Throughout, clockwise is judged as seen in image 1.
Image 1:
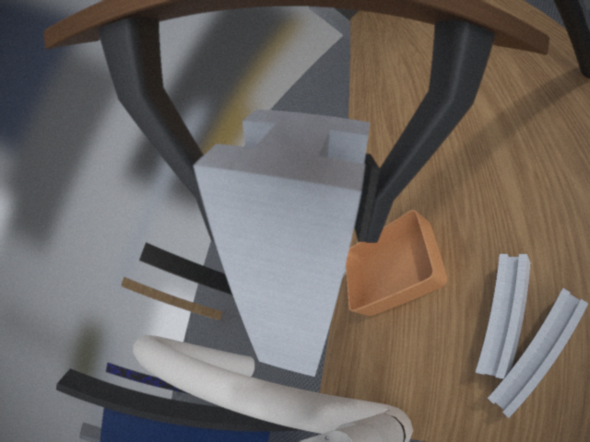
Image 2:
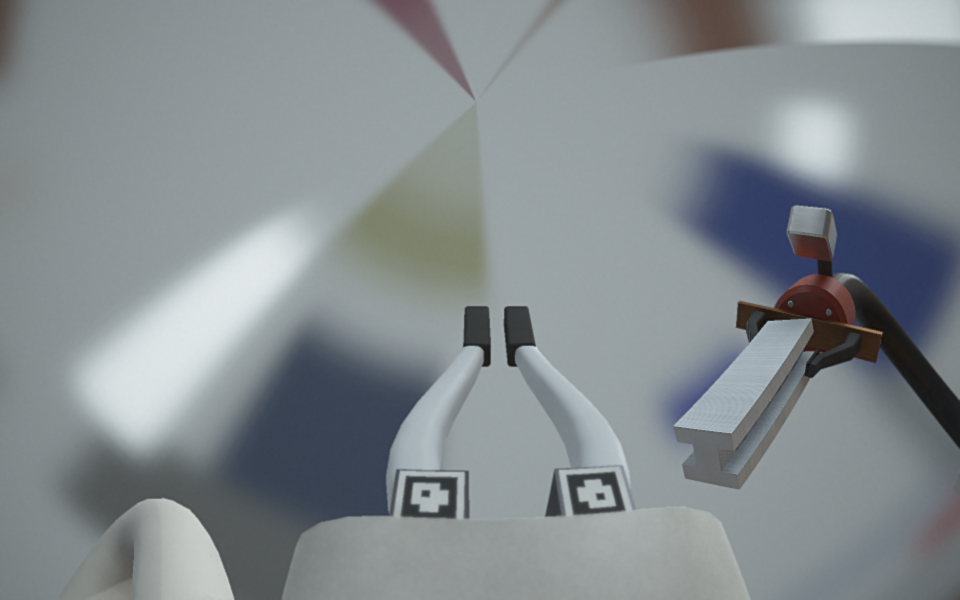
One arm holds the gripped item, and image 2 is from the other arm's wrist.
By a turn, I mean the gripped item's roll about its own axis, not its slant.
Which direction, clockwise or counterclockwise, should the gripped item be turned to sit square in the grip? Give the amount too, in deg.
15.7° counterclockwise
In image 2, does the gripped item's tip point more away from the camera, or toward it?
toward
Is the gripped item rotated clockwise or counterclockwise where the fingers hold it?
clockwise
